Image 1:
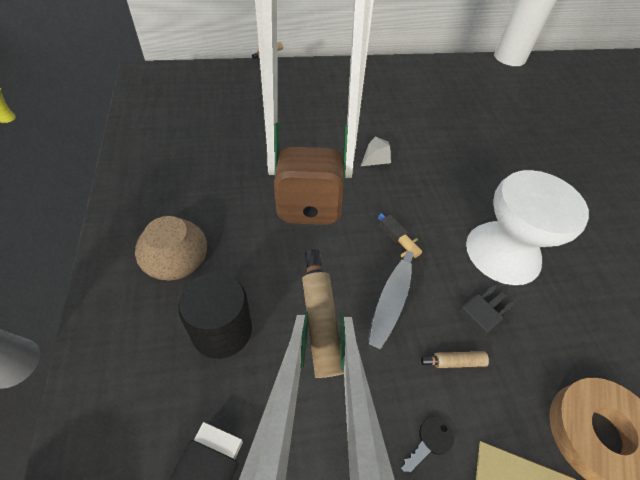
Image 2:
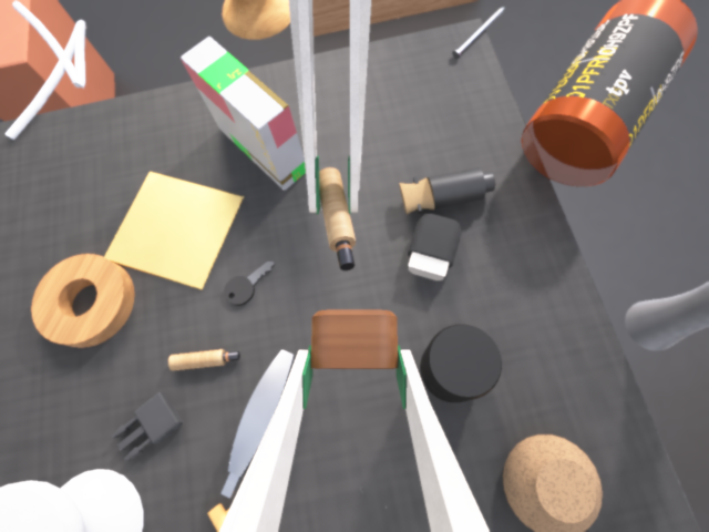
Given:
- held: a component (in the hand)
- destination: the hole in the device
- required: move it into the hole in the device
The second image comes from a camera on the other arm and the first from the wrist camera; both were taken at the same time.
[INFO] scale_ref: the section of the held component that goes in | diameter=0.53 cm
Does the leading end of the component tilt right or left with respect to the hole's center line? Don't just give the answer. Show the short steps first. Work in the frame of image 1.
Leading end at (312, 252)
30 mm back along its center line: (324, 337)
If it were straight, that would be at (306, 328)
The difference has a component of 19.5 px right
At about 3.22 px/mm, that's 19.5 / 3.22 = 6.1 mm
Its back end leans asin(6.1 / 30) = 12° that way, so its leading end points left
So: left
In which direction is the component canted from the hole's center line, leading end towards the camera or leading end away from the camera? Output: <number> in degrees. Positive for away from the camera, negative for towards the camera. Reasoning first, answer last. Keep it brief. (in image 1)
If it were straight, the component would be seen about 50° from end-on
It's seen about 68° from end-on
Its back end leans 68 - 50 = 18° away from the camera, so its leading end points towards the camera
So: -18
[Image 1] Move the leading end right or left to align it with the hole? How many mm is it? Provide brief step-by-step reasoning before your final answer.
Leading end at (312, 252), hole at (310, 211)
Gap along the axis ≈ 17.2 mm
Pushed straight in, it lands at (314, 217)
Its miss has a component of 4.8 px right
Scale that way ≈ 2.64 px/mm
Offset = 4.8 / 2.64 = 1.8 mm
So: left, 1.8 mm
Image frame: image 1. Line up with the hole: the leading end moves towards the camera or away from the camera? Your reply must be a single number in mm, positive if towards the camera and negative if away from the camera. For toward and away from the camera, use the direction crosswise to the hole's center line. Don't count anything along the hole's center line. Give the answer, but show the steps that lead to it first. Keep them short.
Image 1: leading end at (312, 252), hole at (310, 211)
Image 2: leading end at (347, 266), hole at (352, 317)
Let g be the gap along the axis, d the offset away from image 1's camera, and s the offset to the right in image 1
s ≈ 1.8 mm
In image 1 it looks 14.0 mm out along the axis: 0.69 g + 0.72 d - 0.01 s = 14.0
In image 2 it looks 16.7 mm out along the axis: 0.99 g - 0.13 d - 0.01 s = 16.7
Solving: g = 17.3 mm, d = 2.9 mm
So: 2.9
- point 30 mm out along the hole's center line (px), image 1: (304, 275)
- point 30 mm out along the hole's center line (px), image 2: (352, 227)
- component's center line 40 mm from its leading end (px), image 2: (328, 179)
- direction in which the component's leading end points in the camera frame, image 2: [0.18, 0.83, -0.52]
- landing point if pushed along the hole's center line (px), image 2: (347, 318)
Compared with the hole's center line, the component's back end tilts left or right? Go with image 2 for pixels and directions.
left
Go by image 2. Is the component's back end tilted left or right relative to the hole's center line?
left
